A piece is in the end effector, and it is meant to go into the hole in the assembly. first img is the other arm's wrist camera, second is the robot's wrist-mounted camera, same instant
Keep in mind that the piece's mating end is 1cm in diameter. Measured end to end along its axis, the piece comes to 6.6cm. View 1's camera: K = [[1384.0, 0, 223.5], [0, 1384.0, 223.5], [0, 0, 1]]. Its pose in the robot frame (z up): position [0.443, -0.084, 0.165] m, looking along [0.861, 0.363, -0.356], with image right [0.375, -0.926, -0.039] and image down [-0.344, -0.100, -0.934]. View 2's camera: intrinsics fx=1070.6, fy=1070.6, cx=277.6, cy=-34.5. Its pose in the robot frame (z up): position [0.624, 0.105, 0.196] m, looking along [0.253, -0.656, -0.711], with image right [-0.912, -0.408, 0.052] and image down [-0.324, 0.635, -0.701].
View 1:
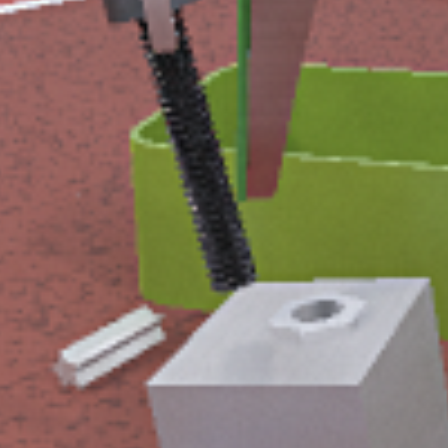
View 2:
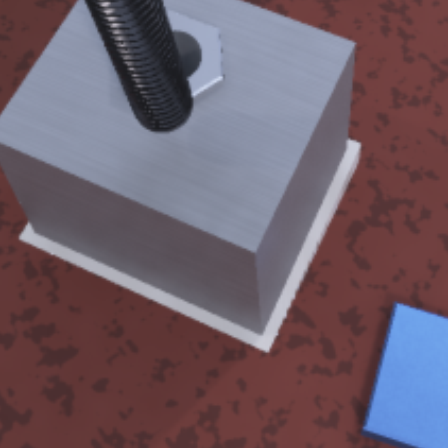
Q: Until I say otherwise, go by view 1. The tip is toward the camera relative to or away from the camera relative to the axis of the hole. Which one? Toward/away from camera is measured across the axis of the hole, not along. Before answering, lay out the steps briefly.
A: View 1: tip at (235, 284), hole at (316, 310)
View 2: tip at (164, 106), hole at (171, 56)
Let g be the gap along the axis, d the offset away from view 1's camera, and s the offset to the right in view 1
s ≈ -15.0 mm
In view 1 it looks 8.1 mm out along the axis: 0.93 g + 0.36 d + 0.01 s = 8.1
In view 2 it looks -2.5 mm across the axis (right is positive): -0.98 d + 0.21 s = -2.5
Solving: g = 9.1 mm, d = -0.7 mm
So: Toward
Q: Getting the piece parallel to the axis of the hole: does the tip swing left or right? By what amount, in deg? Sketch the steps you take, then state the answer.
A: Tip at (235, 284)
30 mm back along its center line: (194, 141)
If it were straight, that would be at (207, 140)
The difference has a component of 12.6 px left
At about 5.16 px/mm, that's 12.6 / 5.16 = 2.4 mm
Its rear end leans asin(2.4 / 30) = 5° that way, so its tip points right
So: Left, 5°
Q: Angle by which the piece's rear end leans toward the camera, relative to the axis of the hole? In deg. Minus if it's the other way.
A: -3
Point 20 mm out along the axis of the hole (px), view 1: (300, 217)
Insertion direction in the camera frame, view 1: [0.19, 0.94, 0.29]
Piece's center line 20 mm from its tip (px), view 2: (143, 50)
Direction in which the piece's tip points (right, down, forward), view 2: [0.06, 0.52, 0.85]
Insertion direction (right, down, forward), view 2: [0.01, 0.59, 0.81]
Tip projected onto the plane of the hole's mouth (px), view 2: (169, 132)
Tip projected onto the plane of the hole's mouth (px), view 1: (243, 325)
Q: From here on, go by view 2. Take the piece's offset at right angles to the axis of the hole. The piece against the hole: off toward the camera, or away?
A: toward the camera
